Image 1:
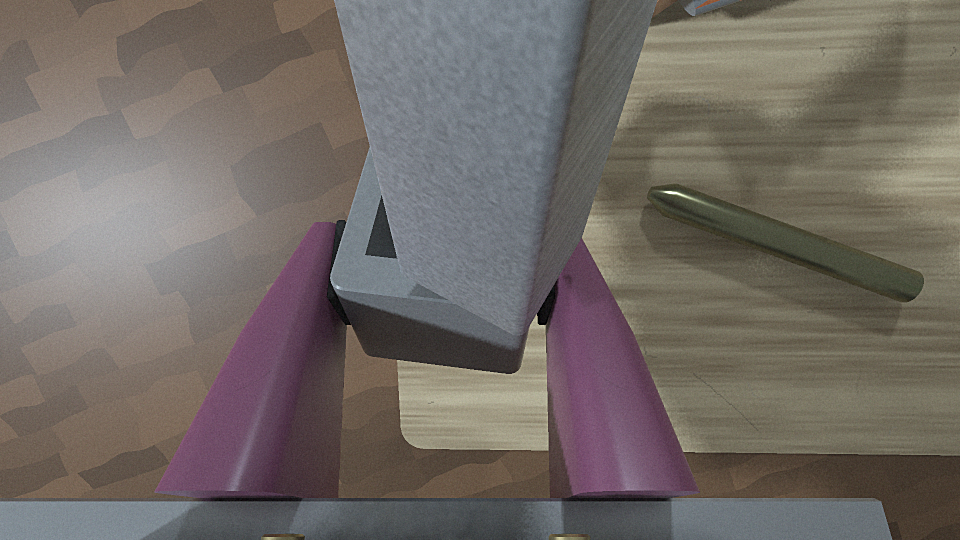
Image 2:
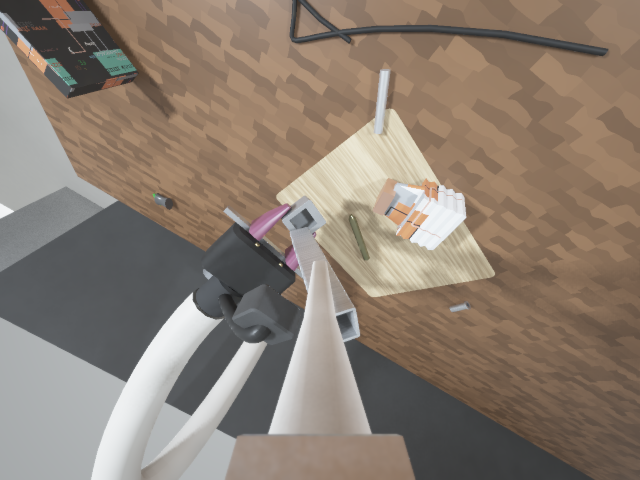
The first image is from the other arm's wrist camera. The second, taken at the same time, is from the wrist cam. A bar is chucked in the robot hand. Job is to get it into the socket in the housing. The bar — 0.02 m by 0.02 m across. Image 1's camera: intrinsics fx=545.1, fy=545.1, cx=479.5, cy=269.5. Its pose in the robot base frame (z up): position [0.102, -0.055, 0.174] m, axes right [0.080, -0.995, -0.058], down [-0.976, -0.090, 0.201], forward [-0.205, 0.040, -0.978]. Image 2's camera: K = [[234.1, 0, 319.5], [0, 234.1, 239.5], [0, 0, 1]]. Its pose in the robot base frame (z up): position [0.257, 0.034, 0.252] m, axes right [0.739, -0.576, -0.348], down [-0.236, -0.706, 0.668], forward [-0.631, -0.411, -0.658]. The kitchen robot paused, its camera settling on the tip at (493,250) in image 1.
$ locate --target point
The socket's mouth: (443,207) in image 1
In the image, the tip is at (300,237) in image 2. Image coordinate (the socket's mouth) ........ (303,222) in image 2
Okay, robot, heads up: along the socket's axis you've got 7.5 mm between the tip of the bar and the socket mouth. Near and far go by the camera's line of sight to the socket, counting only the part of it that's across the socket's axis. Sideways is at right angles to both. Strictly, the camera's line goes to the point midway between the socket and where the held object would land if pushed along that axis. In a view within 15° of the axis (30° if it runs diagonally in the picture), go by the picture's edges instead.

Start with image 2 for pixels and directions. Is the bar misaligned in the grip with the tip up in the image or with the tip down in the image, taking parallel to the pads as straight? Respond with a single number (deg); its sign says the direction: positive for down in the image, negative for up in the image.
-1

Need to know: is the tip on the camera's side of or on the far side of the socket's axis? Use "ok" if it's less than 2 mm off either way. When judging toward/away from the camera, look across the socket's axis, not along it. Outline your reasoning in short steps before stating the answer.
Image 2: tip at (300,237), socket at (303,222)
Image 1: tip at (493,250), socket at (443,207)
Let g be the gap along the axis, d the offset away from image 2's camera, and s the offset to the right in image 2
s ≈ -10.1 mm
In image 2 it looks 12.5 mm out along the axis: 0.32 g + 0.95 d + 0.06 s = 12.5
In image 1 it looks -6.6 mm out along the axis: 0.6 g - 0.31 d + 0.74 s = -6.6
Solving: g = 7.3 mm, d = 11.3 mm
Final answer: Far side

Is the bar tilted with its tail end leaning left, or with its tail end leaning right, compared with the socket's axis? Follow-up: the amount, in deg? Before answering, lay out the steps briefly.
Tip at (300,237)
50 mm back along its center line: (309,257)
If it were straight, that would be at (310,257)
The difference has a component of 0.8 px left
At about 1.18 px/mm, that's 0.8 / 1.18 = 0.7 mm
Its tail end leans asin(0.7 / 50) = 1° that way, so its tip points right
Final answer: Left, 1 degree

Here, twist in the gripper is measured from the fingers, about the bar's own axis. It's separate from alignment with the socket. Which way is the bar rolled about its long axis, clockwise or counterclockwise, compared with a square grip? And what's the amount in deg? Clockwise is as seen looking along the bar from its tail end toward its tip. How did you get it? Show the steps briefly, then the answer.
Across its tip, its midline runs from (291,240) to (310,235)
Square in the fingers, that would run from (291,238) to (310,237)
So it's rolled about 12° counterclockwise
Final answer: Counterclockwise, 12 degrees

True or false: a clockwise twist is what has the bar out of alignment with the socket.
True

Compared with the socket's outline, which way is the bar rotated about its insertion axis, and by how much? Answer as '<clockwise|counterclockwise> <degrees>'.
clockwise 23
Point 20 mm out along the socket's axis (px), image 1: (436,119)
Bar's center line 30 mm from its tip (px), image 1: (502,86)
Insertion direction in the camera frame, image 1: [-0.01, 0.50, 0.87]
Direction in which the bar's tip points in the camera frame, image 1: [-0.01, 0.49, 0.87]
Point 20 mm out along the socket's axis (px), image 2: (306,227)
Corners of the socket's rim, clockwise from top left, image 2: (289,220), (305,207), (317,223), (301,235)
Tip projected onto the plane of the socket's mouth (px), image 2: (299,235)
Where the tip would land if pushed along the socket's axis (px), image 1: (491,275)
